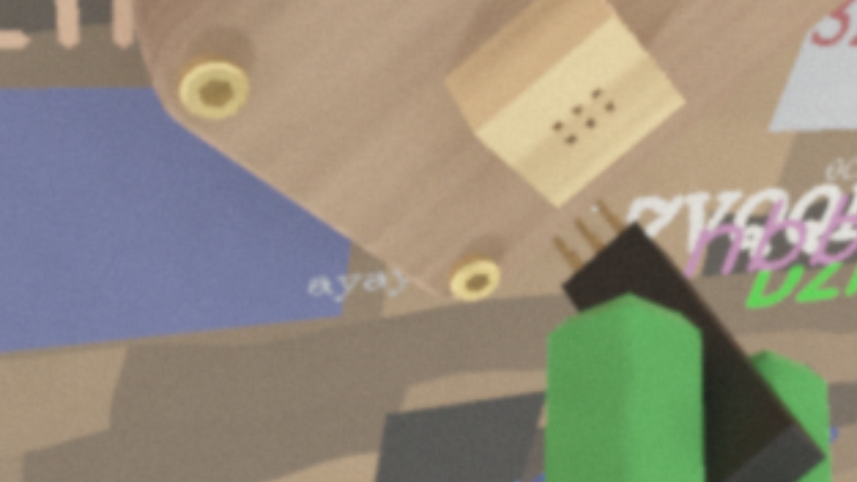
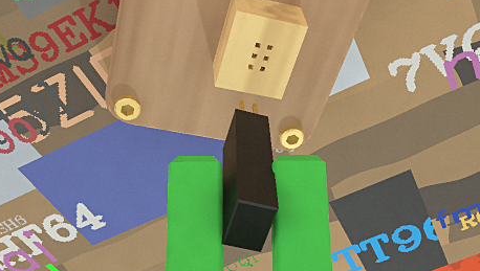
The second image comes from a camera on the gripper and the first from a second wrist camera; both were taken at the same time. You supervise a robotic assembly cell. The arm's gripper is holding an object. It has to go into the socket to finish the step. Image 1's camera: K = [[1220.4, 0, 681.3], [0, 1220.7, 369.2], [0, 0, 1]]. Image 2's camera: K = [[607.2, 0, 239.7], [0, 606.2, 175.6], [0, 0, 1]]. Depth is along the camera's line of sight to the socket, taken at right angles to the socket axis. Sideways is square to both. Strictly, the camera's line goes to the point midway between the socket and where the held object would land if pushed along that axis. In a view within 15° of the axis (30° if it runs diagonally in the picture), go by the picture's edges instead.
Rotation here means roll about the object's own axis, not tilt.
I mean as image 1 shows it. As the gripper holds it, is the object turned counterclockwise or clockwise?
clockwise
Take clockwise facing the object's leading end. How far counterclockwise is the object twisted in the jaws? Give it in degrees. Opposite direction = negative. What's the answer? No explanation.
+16
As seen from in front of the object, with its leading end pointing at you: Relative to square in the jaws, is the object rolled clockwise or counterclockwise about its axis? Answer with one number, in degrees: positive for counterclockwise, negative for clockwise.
+16
